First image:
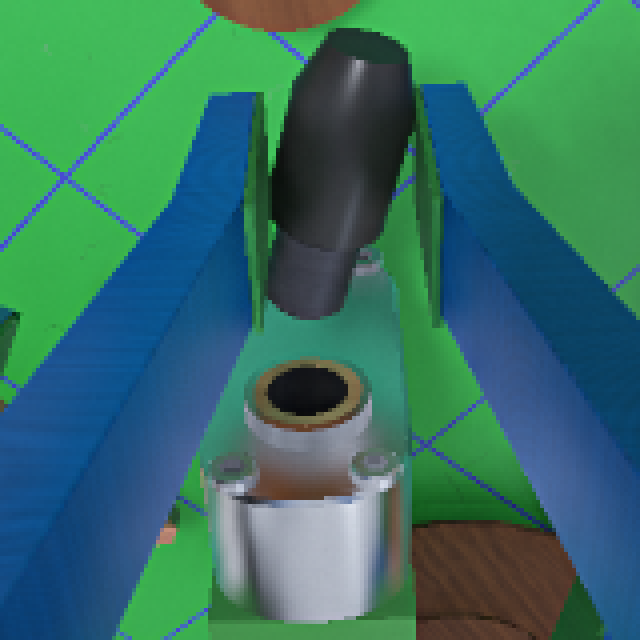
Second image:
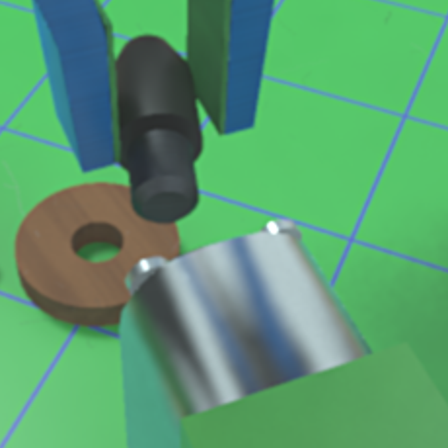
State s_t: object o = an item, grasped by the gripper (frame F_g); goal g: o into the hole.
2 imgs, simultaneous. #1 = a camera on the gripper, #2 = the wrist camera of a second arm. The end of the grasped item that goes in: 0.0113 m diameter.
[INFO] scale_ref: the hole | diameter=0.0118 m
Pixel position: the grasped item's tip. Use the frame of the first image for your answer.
(301, 302)
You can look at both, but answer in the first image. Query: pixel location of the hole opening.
(307, 390)
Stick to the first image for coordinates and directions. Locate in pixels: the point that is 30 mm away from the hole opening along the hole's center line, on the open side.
(296, 211)
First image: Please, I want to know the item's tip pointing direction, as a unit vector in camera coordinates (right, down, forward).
[-0.20, 0.89, 0.41]
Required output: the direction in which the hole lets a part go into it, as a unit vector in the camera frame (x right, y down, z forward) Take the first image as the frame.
[0.06, 0.92, 0.39]
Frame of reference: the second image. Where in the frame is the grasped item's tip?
(166, 208)
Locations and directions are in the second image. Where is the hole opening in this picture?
(208, 306)
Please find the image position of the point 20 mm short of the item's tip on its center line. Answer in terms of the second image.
(155, 122)
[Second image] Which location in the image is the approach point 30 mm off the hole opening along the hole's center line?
(141, 176)
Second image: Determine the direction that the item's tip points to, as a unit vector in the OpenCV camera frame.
[0.11, 0.75, -0.65]
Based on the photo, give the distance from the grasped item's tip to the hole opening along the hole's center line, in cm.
1.82 cm
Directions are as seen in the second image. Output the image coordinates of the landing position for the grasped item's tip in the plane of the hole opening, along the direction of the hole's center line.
(209, 290)
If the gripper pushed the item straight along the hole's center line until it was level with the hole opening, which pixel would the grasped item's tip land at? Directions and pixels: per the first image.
(307, 407)
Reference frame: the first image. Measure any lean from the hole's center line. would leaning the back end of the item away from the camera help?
yes
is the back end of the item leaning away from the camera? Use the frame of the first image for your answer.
no
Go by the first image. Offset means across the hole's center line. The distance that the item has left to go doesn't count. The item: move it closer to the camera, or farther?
Farther
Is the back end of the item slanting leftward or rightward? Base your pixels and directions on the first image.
It slants rightward.
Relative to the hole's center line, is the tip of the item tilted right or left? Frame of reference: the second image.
left
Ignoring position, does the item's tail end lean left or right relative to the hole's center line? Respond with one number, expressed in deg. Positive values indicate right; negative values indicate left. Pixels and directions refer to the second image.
15
